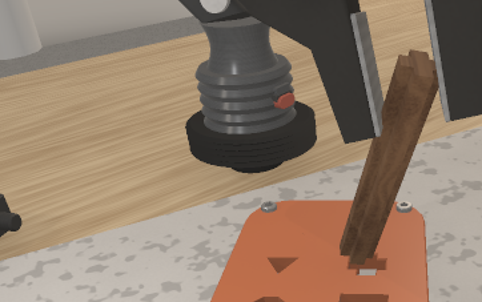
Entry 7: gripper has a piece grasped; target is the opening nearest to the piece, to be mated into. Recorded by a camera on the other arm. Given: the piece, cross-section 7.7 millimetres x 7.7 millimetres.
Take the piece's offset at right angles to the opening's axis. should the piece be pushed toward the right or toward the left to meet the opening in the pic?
toward the right

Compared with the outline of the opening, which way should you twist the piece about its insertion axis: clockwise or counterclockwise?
Twist it clockwise.

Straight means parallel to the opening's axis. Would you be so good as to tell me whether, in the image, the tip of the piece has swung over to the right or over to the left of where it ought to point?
It has swung 15° over to the left.

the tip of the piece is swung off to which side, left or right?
left

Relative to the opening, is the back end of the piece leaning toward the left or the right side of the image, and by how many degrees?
Toward the right side, 15 degrees

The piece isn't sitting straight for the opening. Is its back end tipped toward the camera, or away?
Toward
